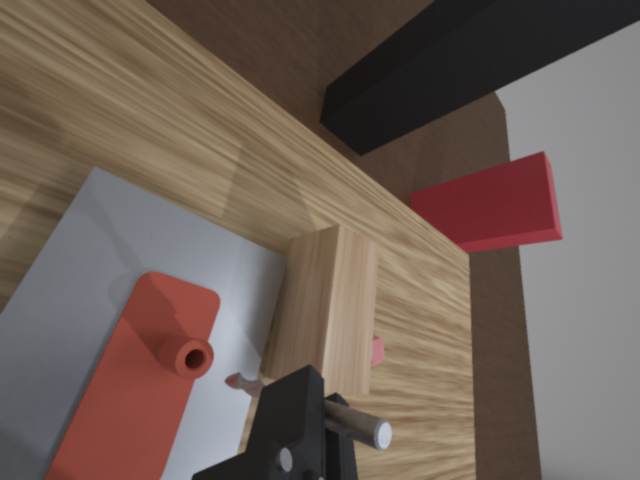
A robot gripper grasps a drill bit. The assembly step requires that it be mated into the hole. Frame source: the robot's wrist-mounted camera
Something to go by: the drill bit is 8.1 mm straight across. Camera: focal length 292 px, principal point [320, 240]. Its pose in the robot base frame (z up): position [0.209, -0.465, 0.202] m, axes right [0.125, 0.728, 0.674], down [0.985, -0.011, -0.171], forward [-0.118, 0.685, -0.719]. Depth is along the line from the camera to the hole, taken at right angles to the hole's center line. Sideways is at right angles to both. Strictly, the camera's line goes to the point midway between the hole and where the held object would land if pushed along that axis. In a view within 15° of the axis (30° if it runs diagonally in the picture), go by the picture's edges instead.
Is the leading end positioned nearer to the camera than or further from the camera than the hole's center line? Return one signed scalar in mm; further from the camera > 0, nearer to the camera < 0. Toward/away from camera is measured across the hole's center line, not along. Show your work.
Leading end at [231, 378], hole at [195, 359]
Gap along the axis ≈ 1.5 mm
Pushed straight in, it lands at [230, 377]
Its miss has a component of 39.3 px further from the camera
Scale that way ≈ 1.77 px/mm
Offset = 39.3 / 1.77 = 22.2 mm
So: 22.2
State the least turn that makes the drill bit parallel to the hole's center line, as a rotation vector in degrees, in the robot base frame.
[0, 0, 0]
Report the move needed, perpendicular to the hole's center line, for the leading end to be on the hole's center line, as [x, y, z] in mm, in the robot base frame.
[-14.5, -17.1, 0.0]
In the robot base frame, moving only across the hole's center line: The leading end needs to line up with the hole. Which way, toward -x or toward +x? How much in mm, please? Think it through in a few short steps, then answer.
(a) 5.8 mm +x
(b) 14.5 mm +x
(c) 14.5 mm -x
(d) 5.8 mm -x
Move toward the bottom of the picture ≈ -2.7 mm, along [0.84, -0.55, 0.00]
Move further from the camera ≈ -22.3 mm, along [0.55, 0.84, 0.00]
x: -2.7 × 0.84 + -22.3 × 0.55 = -14.5 mm
So: c
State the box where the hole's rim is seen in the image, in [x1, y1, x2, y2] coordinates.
[185, 349, 204, 369]
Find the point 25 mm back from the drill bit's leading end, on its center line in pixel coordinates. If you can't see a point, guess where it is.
[255, 387]
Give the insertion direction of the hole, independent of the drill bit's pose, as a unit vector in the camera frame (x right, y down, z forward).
[-0.67, 0.17, 0.72]
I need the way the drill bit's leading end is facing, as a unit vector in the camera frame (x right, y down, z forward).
[-0.67, 0.17, 0.72]
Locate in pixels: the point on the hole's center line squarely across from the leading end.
[196, 359]
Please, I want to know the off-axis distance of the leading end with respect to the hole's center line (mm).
22.4 mm
